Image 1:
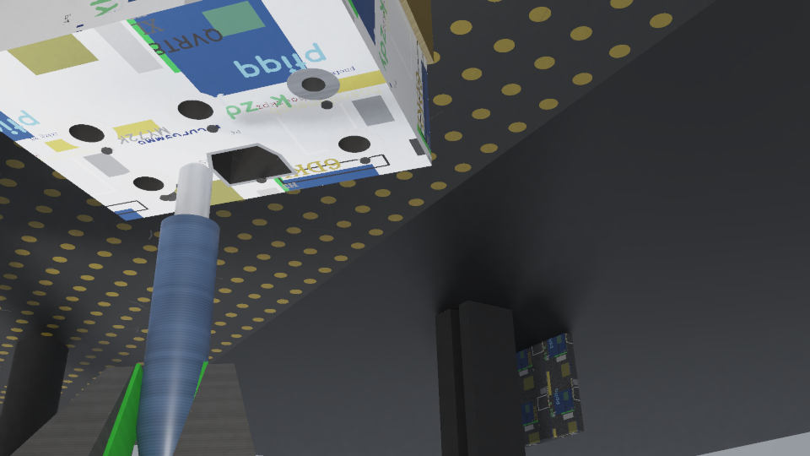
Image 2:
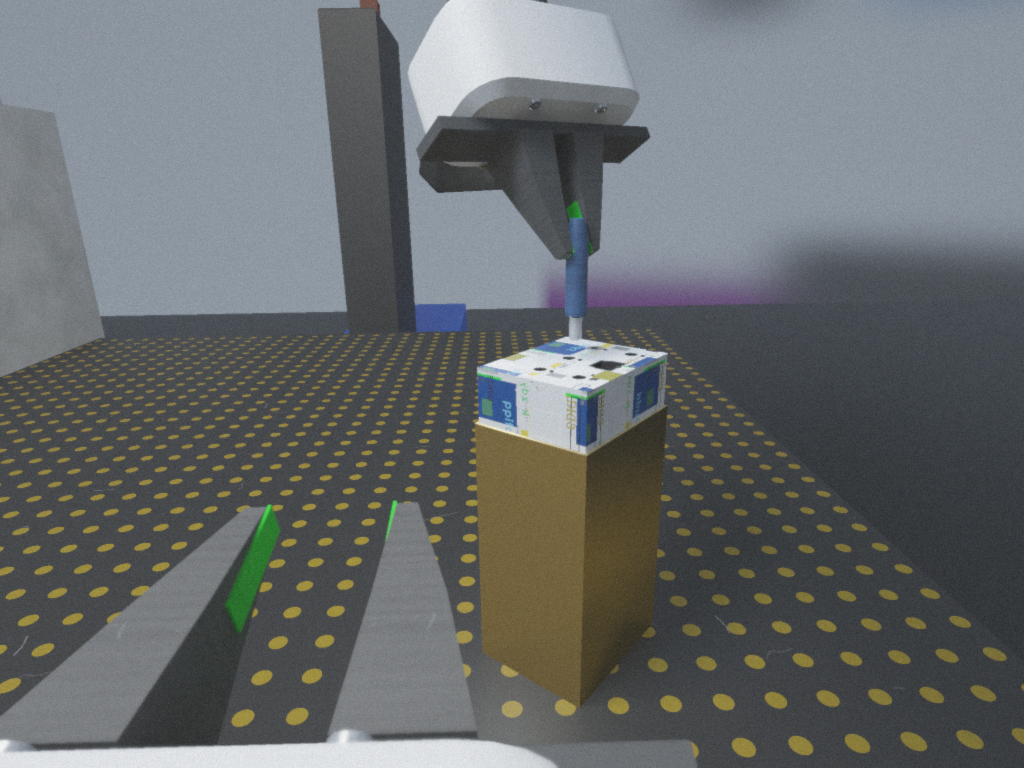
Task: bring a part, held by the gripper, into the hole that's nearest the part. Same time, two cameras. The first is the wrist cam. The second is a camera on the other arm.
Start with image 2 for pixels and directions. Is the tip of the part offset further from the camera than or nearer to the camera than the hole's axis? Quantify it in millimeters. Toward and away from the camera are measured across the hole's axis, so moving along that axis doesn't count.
Nearer, 3.1 mm
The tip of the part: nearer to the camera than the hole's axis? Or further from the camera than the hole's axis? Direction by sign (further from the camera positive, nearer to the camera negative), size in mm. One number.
-3.1
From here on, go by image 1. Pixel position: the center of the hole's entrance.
[195, 109]
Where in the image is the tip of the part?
[196, 168]
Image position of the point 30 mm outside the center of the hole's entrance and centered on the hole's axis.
[177, 274]
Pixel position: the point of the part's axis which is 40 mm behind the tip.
[171, 406]
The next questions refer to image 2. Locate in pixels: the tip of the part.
[575, 339]
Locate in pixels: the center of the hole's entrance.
[568, 358]
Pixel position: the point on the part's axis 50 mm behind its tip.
[577, 219]
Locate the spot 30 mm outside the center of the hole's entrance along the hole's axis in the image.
[570, 290]
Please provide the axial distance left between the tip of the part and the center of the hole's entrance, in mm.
9.0 mm
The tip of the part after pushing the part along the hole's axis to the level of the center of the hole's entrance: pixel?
[574, 360]
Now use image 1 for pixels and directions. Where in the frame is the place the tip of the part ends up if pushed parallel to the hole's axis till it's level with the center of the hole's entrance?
[201, 123]
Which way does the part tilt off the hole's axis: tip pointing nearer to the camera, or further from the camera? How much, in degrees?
0 degrees
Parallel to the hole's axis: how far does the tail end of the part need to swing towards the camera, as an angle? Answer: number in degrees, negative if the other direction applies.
0
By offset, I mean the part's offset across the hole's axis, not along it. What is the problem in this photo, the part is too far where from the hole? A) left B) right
B
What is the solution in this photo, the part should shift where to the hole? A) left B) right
A
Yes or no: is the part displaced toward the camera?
No
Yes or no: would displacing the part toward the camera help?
Yes
